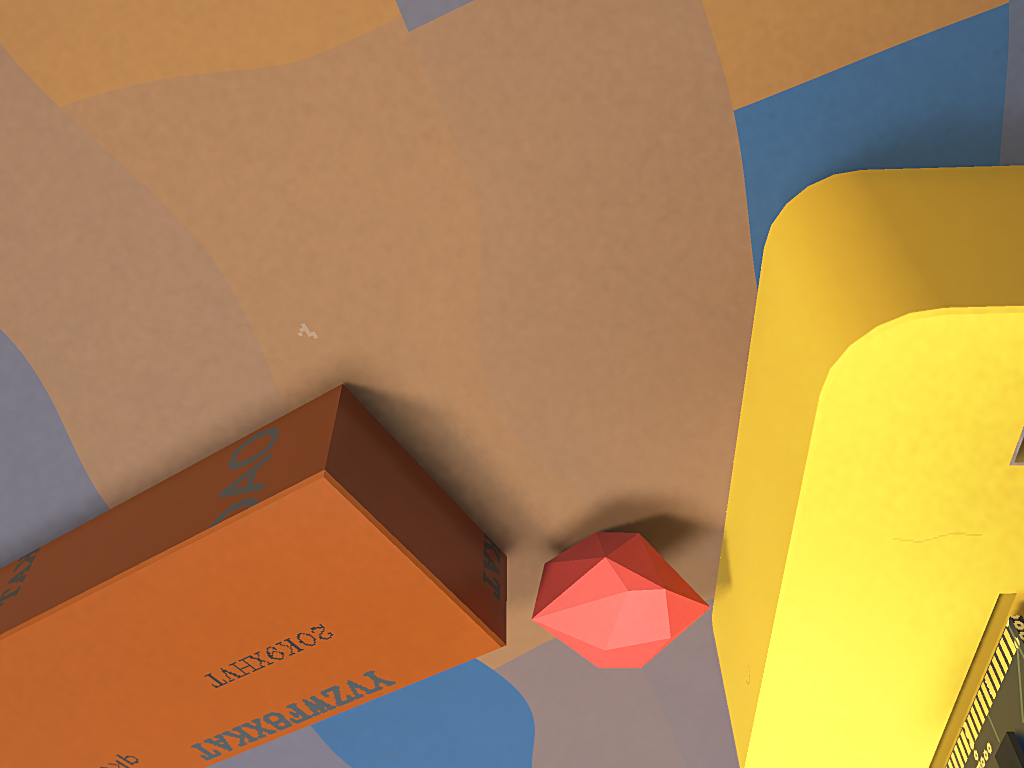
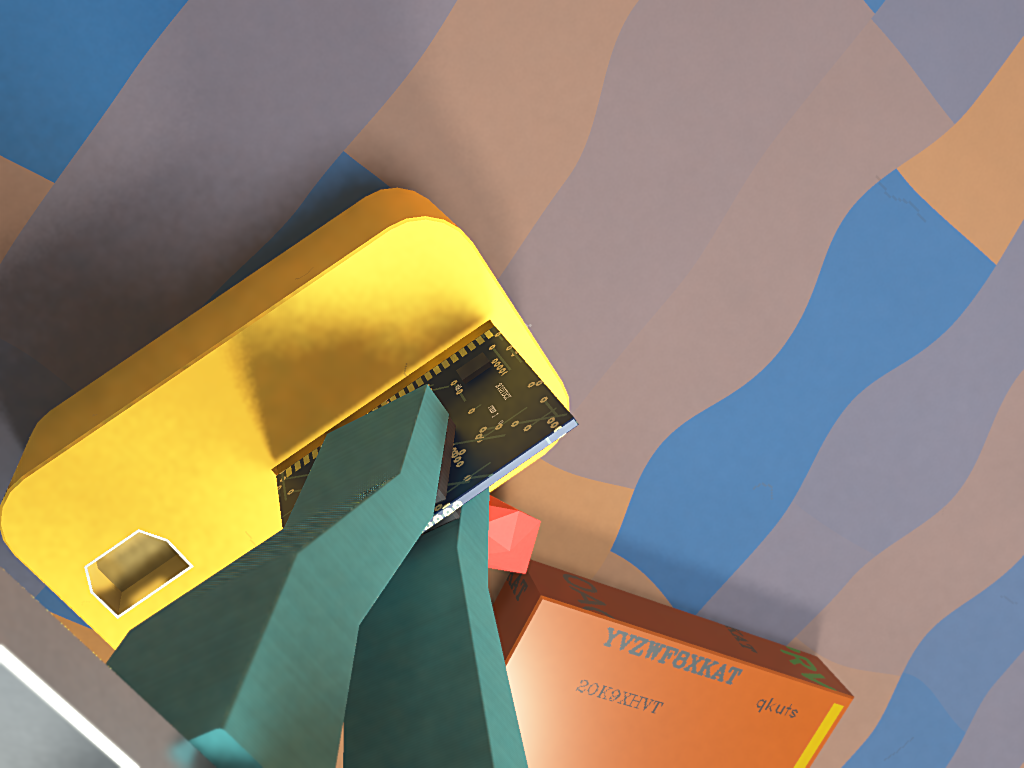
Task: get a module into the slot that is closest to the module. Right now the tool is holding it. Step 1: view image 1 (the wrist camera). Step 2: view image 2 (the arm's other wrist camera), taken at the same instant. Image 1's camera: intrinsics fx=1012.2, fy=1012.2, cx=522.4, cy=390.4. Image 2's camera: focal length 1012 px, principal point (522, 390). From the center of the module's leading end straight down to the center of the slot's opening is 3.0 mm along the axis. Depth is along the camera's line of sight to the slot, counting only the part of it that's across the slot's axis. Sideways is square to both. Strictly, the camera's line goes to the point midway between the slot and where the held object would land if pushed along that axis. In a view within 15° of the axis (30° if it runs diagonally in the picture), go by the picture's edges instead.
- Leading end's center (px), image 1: (968, 723)
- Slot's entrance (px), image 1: (961, 704)
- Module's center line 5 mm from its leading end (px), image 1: (980, 753)
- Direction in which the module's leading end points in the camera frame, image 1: [-0.01, -0.62, 0.78]
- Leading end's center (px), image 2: (388, 403)
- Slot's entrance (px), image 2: (384, 398)
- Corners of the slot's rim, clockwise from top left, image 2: (270, 469), (490, 319), (496, 328), (278, 478)
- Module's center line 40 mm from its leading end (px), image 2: (426, 493)
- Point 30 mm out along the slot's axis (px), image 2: (410, 460)
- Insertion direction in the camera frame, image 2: [-0.27, -0.34, 0.90]
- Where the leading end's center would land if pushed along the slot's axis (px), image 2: (385, 397)
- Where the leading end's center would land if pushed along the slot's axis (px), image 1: (961, 706)

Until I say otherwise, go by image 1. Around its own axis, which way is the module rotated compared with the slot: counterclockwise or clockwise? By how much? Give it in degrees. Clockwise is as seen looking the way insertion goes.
0.0°

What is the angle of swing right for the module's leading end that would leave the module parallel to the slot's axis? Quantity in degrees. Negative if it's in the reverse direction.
0.0

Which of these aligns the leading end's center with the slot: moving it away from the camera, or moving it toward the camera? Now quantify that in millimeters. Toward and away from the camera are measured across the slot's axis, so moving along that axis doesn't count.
Toward, 0.3 mm
